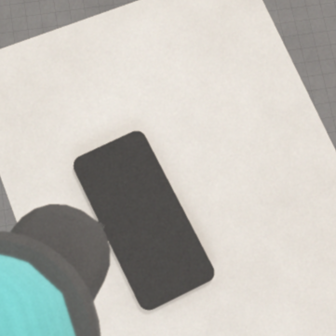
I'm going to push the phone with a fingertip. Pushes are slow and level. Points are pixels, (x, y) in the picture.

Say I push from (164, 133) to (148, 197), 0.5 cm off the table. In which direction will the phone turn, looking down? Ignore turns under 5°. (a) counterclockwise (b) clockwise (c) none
a
